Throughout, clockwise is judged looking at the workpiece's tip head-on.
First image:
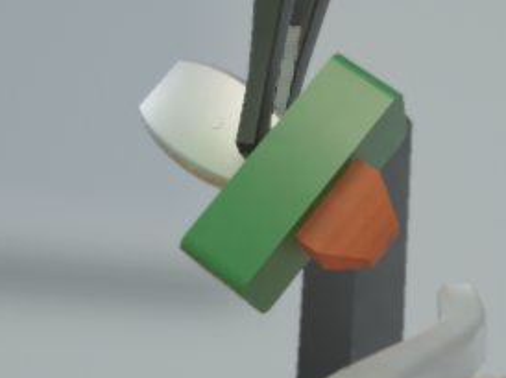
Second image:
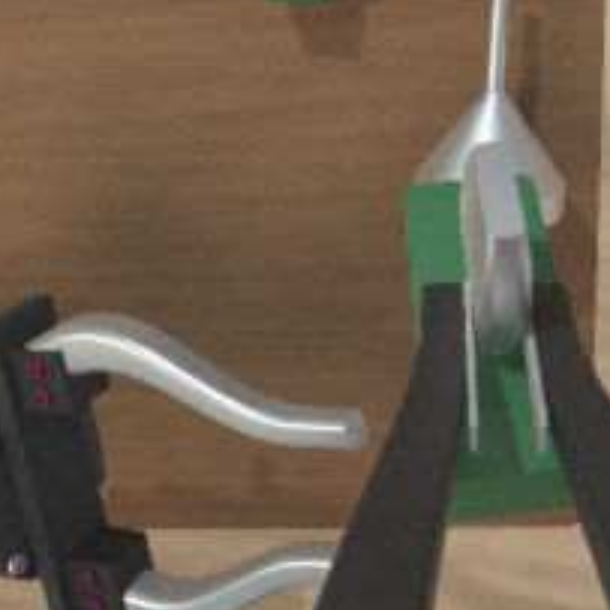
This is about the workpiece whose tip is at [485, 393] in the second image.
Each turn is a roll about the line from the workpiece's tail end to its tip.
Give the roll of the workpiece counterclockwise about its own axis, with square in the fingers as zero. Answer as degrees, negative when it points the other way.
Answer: -7

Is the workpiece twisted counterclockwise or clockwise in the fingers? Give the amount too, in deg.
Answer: 7° clockwise
